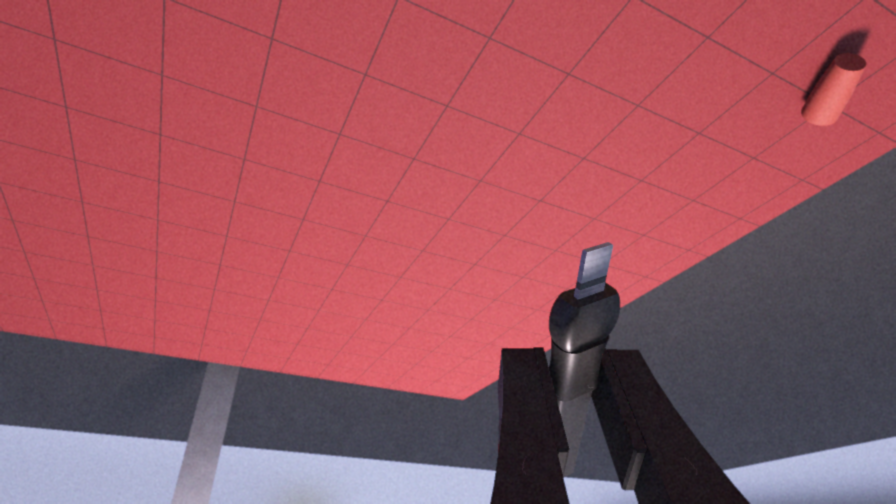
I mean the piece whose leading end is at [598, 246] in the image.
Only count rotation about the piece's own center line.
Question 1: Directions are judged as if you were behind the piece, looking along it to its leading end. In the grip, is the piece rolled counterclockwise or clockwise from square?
clockwise
